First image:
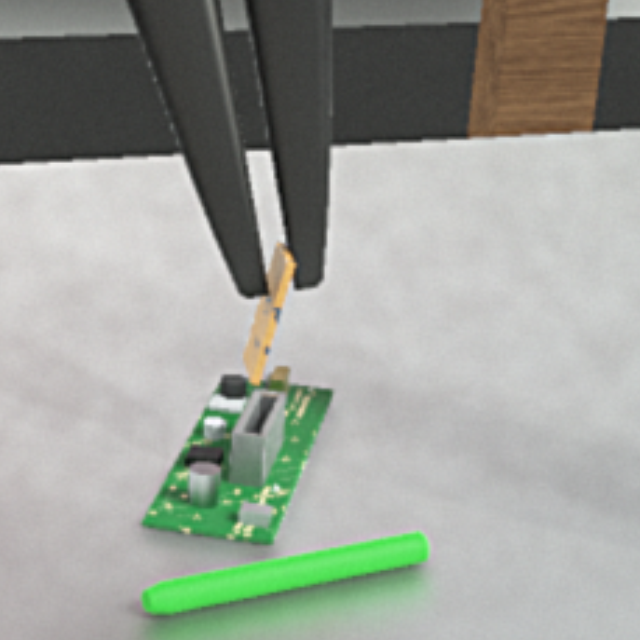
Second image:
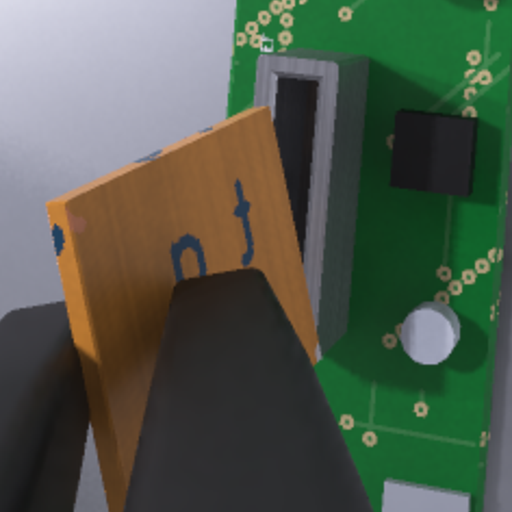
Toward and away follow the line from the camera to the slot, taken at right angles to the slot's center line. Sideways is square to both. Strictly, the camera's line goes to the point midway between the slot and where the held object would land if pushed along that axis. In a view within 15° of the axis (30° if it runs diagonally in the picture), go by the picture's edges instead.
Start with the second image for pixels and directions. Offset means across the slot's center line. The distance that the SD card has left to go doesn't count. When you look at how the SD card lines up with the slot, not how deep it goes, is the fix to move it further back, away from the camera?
Yes
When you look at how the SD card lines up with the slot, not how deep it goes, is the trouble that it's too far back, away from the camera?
No
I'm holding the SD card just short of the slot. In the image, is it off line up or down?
down
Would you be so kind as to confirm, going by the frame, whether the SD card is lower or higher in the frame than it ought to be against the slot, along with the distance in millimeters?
Lower, 2 mm
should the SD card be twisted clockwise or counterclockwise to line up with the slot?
clockwise
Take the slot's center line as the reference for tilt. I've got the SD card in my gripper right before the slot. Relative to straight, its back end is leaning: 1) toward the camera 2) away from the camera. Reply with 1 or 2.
2
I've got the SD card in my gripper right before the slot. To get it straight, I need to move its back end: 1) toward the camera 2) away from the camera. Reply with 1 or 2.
1
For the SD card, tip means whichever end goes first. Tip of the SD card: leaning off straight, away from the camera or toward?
Toward
